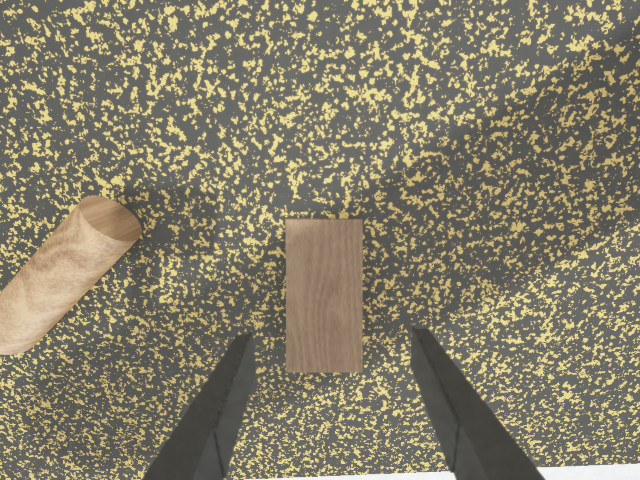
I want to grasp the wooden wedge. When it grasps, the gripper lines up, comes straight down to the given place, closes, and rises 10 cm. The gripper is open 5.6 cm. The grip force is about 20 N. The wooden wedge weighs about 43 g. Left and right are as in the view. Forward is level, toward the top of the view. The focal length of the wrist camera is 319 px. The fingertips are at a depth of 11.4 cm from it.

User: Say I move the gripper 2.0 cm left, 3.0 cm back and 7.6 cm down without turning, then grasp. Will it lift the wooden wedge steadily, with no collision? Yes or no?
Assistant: No

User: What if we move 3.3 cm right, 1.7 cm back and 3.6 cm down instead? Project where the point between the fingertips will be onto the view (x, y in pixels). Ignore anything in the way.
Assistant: [398, 330]

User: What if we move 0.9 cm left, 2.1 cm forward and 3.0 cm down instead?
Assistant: [309, 261]

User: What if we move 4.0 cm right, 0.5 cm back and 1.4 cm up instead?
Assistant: [459, 391]

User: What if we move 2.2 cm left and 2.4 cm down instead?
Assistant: [279, 313]

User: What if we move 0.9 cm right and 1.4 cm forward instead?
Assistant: [359, 314]

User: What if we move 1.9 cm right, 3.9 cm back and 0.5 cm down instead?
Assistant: [377, 421]

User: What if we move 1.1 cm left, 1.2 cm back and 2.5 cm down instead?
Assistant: [306, 334]
